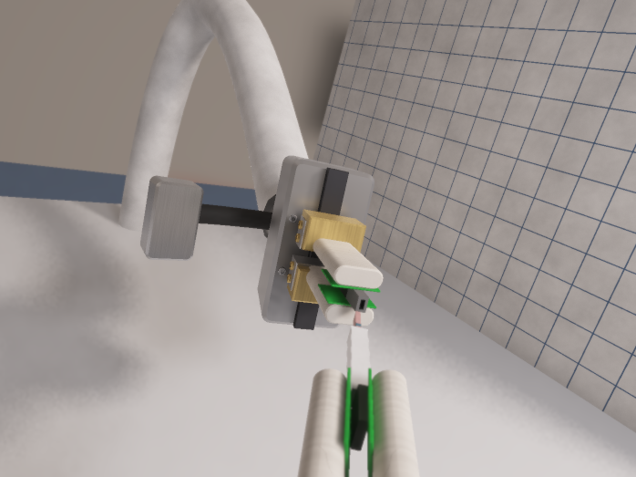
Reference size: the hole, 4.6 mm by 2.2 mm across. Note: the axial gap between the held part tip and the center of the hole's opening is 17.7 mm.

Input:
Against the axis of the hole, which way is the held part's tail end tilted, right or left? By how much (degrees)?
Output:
Left, 16°
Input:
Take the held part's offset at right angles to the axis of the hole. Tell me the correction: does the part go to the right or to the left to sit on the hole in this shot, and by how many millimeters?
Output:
To the right, 7.8 millimeters
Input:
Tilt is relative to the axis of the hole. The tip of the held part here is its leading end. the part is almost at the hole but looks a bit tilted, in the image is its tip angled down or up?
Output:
its tip is angled up.
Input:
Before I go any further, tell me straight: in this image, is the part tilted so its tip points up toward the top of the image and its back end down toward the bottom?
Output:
Yes
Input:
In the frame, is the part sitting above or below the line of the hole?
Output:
Above
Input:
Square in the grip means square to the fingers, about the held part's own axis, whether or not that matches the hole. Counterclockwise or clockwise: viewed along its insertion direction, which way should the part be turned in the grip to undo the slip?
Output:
It should be turned counterclockwise in the grip.
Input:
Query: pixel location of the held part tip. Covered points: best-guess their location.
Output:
(356,316)
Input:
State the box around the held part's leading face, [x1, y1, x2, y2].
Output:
[353, 310, 360, 321]
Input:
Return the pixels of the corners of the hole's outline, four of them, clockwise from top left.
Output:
(361,299), (365,299), (363,309), (358,309)
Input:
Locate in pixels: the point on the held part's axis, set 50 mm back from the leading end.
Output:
(359,403)
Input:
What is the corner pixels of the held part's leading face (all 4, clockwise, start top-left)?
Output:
(355,310), (360,311), (357,321), (353,320)
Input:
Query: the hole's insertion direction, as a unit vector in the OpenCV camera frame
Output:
[-0.27, -0.21, 0.94]
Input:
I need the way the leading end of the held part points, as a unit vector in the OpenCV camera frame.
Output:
[0.00, -0.25, 0.97]
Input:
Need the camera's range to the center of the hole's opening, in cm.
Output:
18.2 cm
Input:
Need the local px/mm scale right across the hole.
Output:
2.2
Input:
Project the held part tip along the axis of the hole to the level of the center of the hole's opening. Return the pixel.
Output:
(344,298)
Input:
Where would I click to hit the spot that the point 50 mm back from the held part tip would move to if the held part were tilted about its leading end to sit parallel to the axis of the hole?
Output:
(409,393)
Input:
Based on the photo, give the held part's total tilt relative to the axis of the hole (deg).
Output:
16°
